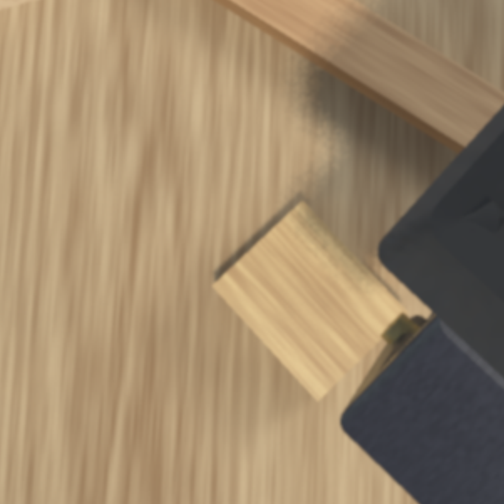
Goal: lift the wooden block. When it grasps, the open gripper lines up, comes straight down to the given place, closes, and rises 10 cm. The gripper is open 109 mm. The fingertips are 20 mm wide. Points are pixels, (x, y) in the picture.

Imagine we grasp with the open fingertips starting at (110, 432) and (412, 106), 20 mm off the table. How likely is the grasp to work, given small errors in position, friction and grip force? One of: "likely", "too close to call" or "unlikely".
unlikely
